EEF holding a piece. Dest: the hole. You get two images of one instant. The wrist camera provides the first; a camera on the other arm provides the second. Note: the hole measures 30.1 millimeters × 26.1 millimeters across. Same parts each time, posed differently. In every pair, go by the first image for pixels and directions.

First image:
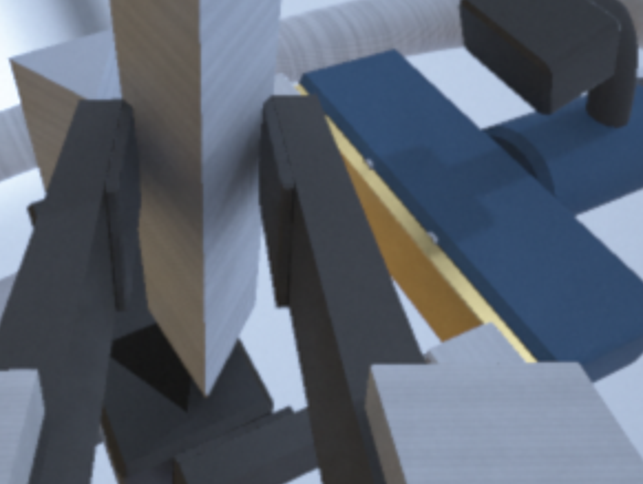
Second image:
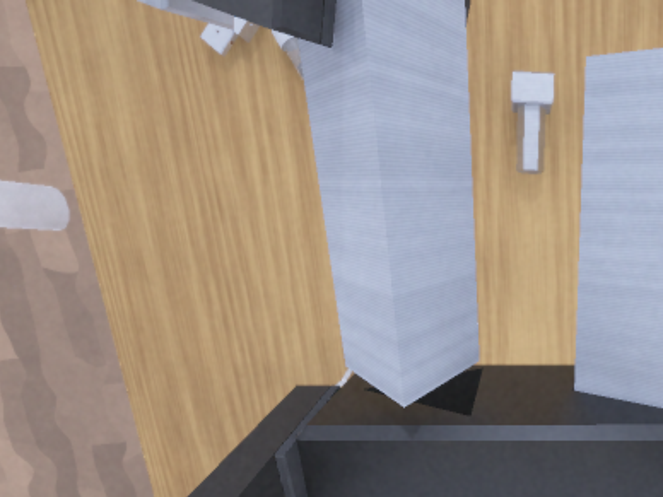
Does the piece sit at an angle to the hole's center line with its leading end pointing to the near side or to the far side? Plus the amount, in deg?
0°

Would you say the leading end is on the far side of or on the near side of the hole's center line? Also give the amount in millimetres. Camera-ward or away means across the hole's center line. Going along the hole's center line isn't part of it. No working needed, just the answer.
0.4 mm to the far side

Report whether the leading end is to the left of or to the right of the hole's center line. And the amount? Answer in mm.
11.3 mm right

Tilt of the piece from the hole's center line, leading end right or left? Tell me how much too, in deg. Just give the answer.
0°
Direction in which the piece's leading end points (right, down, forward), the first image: [0.03, 0.70, 0.71]

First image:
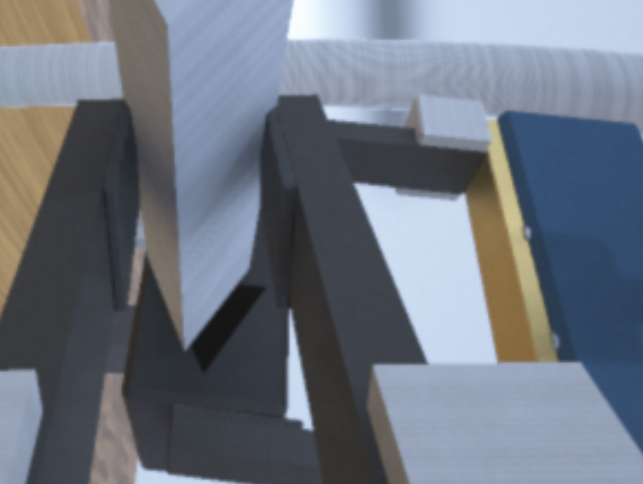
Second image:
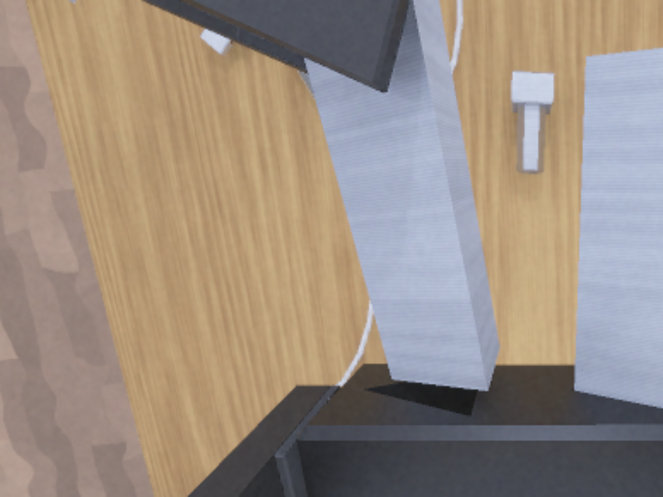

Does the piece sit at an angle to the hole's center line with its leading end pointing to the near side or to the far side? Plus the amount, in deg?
8° to the far side

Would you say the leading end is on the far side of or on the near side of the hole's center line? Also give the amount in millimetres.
4.8 mm to the far side

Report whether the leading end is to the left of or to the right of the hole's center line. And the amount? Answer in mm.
4.2 mm left

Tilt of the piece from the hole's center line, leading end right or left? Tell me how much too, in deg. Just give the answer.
1° left
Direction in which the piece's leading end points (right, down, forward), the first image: [0.01, 0.55, 0.84]

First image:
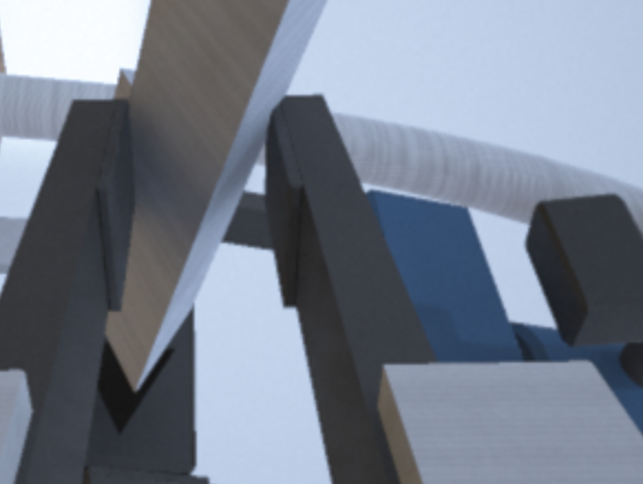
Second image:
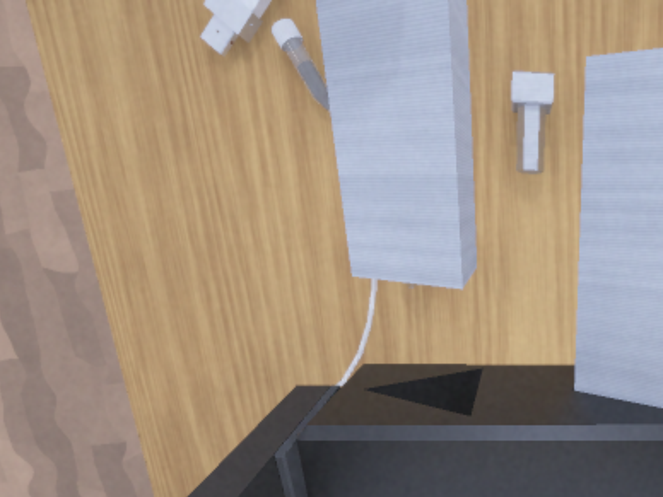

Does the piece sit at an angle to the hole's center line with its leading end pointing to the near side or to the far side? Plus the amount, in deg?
0°

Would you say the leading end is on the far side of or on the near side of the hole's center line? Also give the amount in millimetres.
0.1 mm to the far side

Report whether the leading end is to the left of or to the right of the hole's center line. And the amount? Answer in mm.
0.0 mm

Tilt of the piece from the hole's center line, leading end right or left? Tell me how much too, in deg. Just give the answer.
0°
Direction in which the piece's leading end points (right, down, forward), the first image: [-0.22, 0.68, 0.70]
